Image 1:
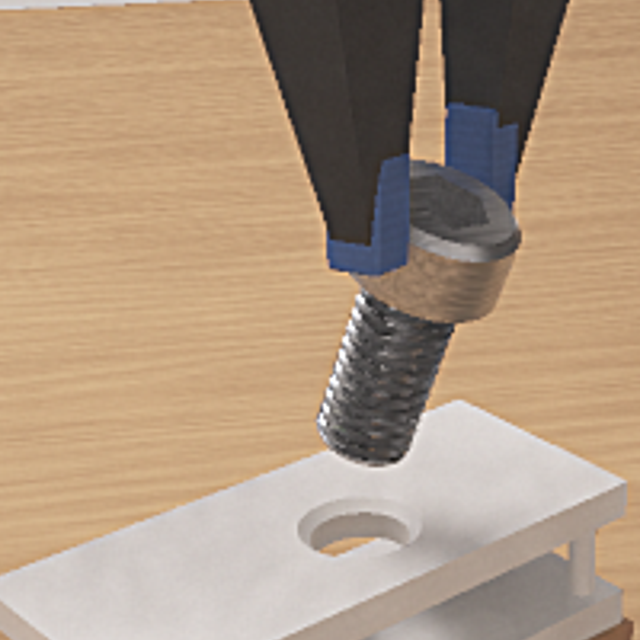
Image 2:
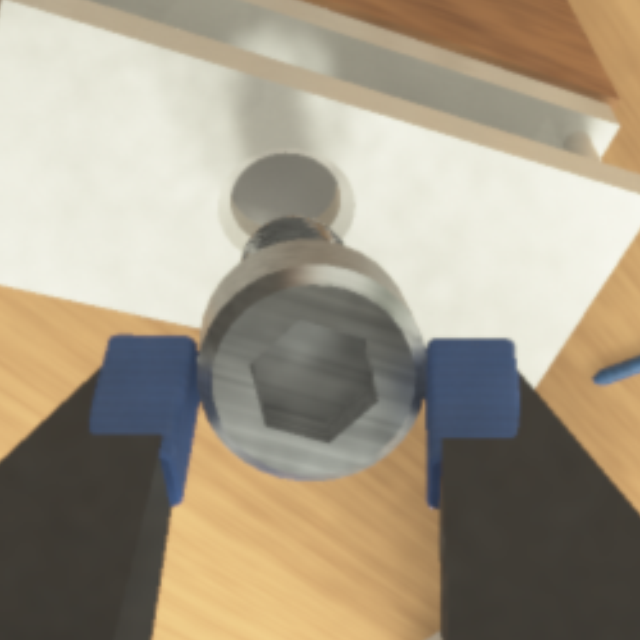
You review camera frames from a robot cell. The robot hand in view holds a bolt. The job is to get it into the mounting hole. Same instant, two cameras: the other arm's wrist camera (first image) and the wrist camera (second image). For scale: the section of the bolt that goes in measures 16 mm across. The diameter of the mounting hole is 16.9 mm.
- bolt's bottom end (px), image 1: (361, 437)
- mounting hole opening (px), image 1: (359, 526)
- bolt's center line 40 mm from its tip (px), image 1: (436, 227)
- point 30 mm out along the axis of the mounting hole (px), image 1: (348, 360)
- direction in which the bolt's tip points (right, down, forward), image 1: [-0.35, 0.67, 0.66]
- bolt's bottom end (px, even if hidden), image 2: (294, 269)
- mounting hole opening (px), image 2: (286, 209)
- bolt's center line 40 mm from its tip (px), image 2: (312, 369)
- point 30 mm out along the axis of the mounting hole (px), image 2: (303, 338)
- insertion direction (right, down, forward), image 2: [-0.13, -0.73, 0.67]
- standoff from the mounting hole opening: 16.9 mm
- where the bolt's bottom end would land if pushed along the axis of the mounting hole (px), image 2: (285, 200)
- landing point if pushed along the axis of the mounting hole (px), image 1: (367, 528)

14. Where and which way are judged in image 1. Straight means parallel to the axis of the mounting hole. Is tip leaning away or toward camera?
away

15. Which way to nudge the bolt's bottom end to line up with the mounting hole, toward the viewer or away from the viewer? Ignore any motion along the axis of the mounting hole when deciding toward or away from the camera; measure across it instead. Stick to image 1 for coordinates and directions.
away

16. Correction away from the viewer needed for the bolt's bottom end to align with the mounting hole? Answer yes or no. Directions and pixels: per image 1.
yes

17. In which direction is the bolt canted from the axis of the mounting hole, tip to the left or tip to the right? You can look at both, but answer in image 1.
left

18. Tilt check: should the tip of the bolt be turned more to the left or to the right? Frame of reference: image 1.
right

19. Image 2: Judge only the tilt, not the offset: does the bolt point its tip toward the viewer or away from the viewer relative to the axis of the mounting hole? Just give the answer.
away
